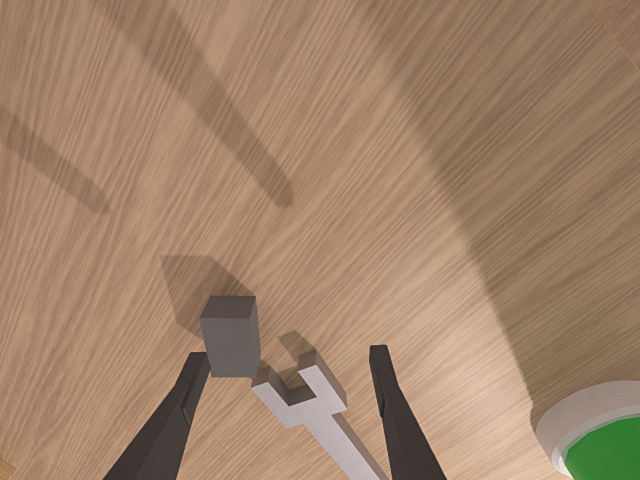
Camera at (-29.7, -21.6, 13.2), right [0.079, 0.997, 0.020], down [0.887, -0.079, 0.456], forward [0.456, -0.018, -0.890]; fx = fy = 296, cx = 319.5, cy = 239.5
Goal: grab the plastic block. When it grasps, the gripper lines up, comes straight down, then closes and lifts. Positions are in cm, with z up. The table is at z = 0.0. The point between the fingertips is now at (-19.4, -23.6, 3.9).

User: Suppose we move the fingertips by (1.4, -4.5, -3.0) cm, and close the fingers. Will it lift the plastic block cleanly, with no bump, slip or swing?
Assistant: Yes
